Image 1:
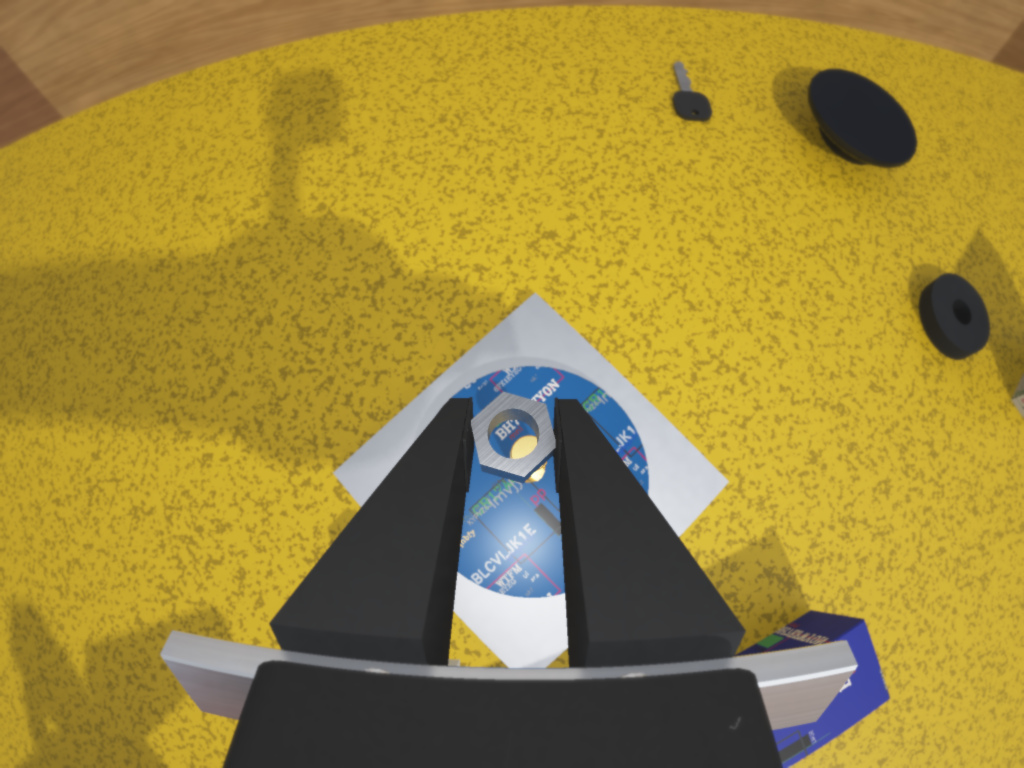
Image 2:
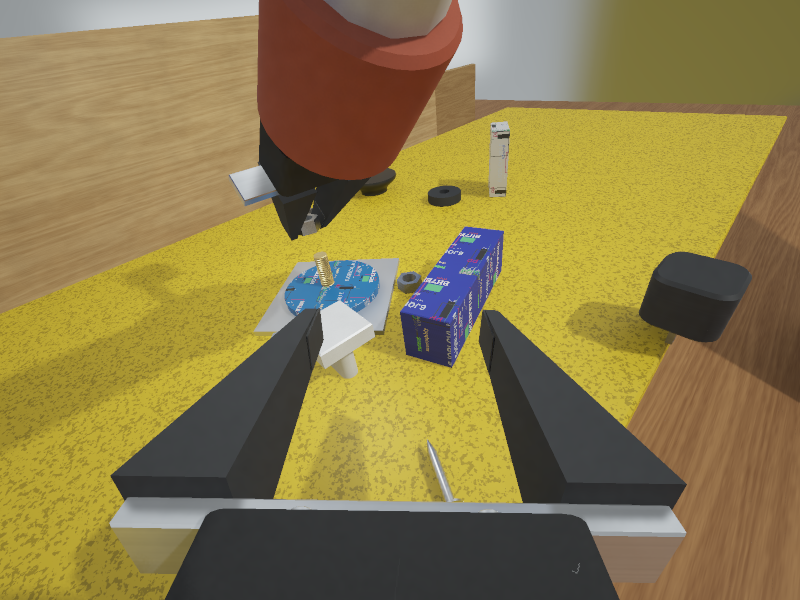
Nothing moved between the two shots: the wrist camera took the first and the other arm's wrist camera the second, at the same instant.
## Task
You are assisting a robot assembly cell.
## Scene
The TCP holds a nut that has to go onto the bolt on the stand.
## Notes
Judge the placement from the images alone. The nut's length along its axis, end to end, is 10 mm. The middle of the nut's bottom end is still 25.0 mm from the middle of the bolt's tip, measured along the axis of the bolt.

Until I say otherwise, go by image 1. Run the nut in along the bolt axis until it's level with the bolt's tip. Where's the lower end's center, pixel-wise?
(514, 457)
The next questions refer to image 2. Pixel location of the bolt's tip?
(319, 254)
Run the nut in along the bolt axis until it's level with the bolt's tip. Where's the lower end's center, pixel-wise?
(315, 257)
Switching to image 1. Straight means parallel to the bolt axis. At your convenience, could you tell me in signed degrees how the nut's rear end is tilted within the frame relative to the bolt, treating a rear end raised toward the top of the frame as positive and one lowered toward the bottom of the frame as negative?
+3°
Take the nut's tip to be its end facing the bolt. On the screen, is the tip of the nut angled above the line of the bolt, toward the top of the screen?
No
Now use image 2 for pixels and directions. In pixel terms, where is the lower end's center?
(308, 230)
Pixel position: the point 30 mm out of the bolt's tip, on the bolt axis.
(310, 222)
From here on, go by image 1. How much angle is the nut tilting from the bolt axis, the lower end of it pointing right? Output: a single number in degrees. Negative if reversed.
-1
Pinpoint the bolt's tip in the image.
(529, 453)
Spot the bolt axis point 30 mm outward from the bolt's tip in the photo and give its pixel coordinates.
(531, 434)
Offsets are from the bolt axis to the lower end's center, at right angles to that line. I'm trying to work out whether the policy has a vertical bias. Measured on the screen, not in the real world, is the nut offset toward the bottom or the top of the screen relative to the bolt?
Bottom
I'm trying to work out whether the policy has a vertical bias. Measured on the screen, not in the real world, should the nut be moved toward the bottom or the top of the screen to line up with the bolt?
Top
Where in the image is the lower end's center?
(513, 443)
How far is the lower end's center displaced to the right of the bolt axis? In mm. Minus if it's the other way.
-4.7
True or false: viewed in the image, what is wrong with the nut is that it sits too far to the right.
False
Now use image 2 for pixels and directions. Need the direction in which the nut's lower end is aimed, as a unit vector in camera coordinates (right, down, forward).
[0.13, 0.83, 0.55]
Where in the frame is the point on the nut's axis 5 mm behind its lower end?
(306, 224)
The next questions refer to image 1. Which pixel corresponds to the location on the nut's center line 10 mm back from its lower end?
(513, 433)
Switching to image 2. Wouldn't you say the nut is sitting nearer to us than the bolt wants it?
Yes
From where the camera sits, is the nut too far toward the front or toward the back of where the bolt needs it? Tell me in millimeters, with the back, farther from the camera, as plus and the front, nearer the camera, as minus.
-2.9 mm
